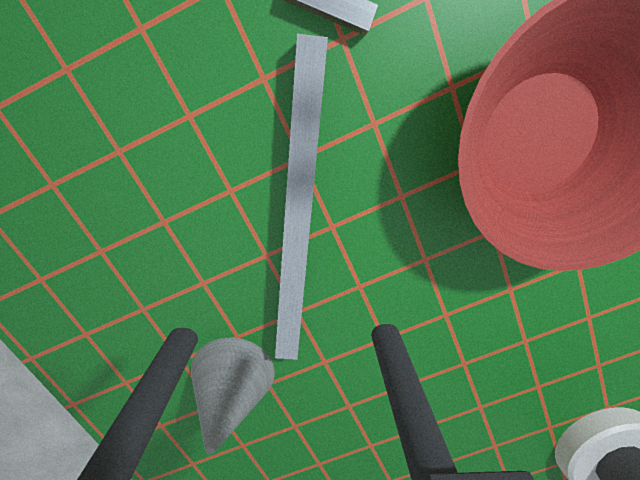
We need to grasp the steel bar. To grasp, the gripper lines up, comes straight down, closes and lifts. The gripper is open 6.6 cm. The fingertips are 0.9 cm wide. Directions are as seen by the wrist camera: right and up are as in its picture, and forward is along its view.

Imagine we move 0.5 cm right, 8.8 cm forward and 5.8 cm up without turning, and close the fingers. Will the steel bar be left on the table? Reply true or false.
false
